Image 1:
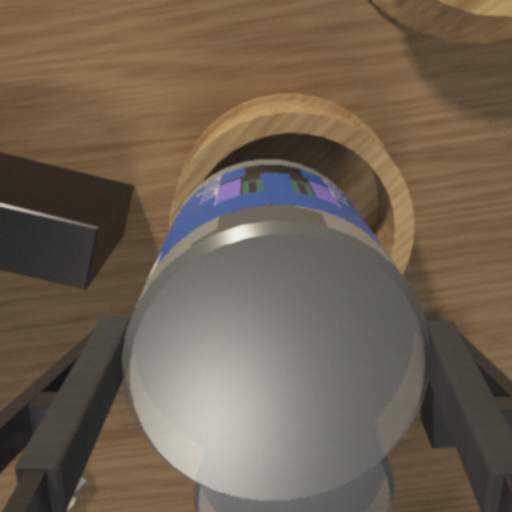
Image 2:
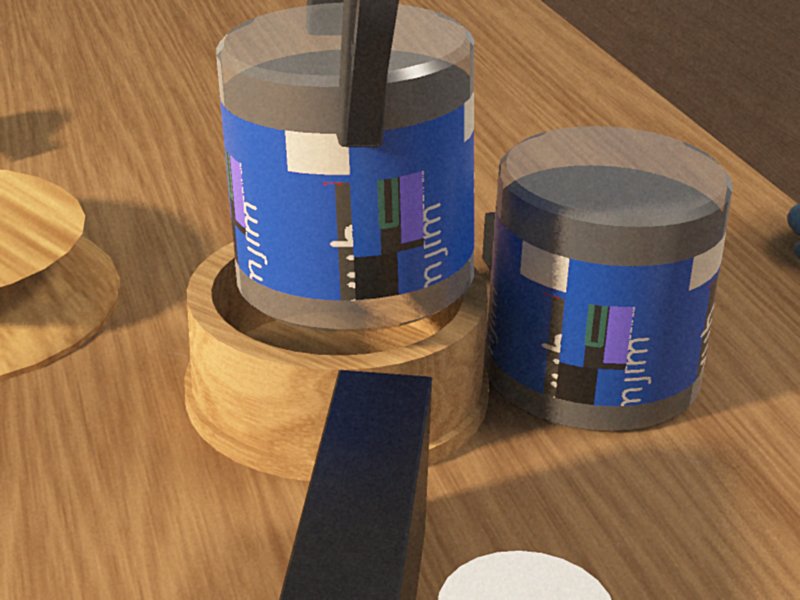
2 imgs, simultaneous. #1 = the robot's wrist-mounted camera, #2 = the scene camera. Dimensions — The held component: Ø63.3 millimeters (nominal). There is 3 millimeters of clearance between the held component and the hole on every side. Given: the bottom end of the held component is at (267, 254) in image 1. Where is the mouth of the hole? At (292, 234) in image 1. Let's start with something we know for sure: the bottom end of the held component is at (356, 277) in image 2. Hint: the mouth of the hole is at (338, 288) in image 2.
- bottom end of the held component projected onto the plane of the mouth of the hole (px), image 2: (355, 303)
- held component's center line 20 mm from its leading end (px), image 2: (352, 209)
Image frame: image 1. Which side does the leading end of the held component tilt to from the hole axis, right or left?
left
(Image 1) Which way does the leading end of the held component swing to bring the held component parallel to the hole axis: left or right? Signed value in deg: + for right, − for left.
2.3
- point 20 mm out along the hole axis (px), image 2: (338, 223)
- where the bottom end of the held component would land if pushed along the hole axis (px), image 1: (267, 244)
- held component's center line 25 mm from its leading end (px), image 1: (270, 286)
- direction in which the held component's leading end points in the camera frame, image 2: [0.03, 0.88, 0.47]
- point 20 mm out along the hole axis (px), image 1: (295, 258)
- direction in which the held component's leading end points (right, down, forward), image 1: [-0.07, -0.20, 0.98]
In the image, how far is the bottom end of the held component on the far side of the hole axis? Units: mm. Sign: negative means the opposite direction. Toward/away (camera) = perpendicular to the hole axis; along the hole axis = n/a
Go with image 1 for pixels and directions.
3.2
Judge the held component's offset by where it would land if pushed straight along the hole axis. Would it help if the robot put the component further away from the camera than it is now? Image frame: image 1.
No
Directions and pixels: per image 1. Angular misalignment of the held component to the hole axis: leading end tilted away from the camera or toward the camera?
away
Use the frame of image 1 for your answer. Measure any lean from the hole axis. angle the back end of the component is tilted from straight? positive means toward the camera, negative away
+2.7°
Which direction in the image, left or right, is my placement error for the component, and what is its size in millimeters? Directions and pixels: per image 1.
Left, 8.7 mm
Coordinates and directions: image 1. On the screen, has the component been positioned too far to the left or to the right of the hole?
It has been positioned too far to the left.
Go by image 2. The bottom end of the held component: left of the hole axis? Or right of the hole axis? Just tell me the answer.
right
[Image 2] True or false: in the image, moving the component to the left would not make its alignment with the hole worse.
True
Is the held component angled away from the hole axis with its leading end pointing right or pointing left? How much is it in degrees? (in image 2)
right, 3.1°
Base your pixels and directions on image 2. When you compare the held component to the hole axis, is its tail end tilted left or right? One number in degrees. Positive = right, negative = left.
-3.1
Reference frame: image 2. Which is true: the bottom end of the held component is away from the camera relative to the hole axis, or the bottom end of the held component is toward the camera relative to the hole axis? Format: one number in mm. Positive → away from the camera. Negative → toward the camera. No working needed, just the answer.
-7.9
